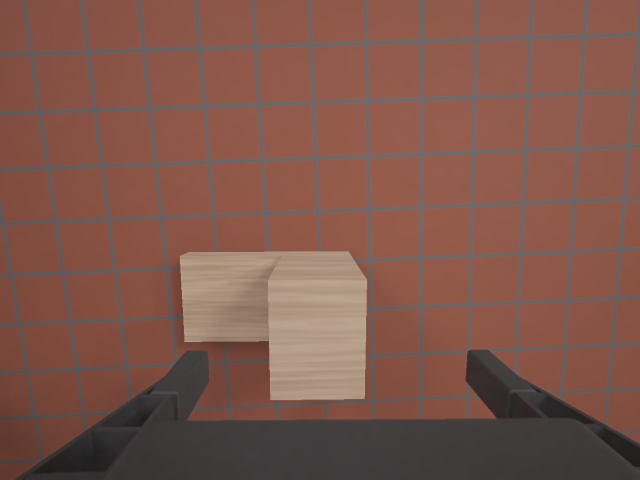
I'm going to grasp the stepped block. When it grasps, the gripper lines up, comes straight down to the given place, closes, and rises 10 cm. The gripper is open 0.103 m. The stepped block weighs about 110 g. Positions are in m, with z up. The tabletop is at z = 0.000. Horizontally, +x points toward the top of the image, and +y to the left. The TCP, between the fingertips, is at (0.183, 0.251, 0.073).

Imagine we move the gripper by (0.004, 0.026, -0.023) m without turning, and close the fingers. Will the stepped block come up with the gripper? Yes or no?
Yes
